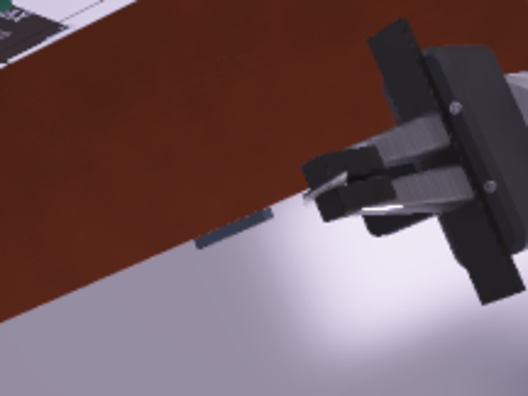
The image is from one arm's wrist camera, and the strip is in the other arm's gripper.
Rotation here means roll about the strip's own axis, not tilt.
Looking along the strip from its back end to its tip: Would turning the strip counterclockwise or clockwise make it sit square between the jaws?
counterclockwise

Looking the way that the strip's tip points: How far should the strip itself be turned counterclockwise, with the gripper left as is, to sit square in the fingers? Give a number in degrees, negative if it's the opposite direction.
10

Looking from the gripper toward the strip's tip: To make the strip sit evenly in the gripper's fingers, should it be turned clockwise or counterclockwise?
counterclockwise

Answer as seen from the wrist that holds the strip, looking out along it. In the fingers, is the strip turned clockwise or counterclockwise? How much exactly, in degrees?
10° clockwise
